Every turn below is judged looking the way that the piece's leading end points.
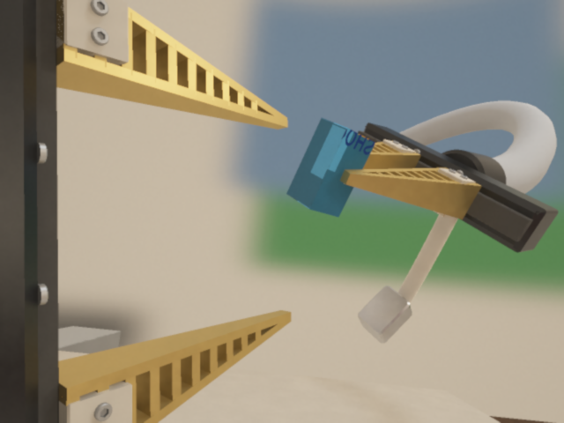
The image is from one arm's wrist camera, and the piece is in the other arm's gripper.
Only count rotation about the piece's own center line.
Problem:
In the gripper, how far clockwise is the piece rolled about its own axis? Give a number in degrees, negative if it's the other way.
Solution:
5
